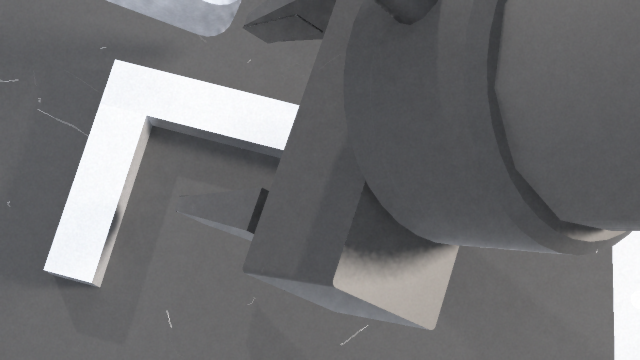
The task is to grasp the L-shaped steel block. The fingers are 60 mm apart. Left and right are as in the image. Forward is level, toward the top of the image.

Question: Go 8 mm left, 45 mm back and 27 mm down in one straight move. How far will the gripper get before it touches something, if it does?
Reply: About 21 mm
